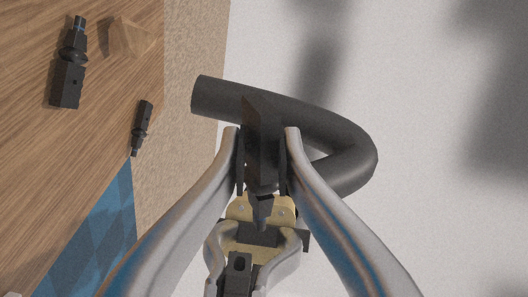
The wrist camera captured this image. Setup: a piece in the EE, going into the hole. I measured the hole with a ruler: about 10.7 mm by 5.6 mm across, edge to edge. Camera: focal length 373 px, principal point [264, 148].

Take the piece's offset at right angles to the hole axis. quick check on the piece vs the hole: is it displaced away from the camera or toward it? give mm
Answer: toward the camera, 3.2 mm

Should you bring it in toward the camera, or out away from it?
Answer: Out away from it

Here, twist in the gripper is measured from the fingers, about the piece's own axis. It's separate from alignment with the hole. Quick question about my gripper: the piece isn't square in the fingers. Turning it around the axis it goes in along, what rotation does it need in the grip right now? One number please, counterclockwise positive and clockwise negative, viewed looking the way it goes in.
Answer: -21.0°

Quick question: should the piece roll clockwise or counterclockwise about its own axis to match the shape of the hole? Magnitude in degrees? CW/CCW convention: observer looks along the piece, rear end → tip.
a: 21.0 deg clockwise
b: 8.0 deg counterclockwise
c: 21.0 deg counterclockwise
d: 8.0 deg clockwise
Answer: a

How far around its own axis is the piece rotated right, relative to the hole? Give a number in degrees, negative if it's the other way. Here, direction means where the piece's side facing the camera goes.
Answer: 21.0

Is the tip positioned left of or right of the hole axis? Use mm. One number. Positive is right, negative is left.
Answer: 6.6

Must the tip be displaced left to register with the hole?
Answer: yes

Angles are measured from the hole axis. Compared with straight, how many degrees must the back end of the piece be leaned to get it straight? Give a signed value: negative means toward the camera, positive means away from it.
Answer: +6.1°

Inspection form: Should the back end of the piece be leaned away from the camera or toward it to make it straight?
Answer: The back end should be leaned 6.1° away from the camera.

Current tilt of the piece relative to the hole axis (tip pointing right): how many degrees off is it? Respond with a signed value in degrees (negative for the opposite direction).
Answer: 6.6

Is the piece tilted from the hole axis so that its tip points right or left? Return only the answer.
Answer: right

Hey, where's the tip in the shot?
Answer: [259, 225]

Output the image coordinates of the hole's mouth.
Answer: [239, 263]

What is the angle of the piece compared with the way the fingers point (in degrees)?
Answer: 90.0 deg

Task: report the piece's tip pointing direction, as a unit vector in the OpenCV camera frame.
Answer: [-0.01, 0.87, 0.49]

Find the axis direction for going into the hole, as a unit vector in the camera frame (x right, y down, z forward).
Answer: [-0.13, 0.91, 0.40]

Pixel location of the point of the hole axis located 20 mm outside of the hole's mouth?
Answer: [244, 230]

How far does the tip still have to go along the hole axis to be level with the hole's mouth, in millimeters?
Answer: 26.2 mm

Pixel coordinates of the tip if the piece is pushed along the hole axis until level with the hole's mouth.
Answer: [252, 269]

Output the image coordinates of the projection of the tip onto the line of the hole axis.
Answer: [245, 219]
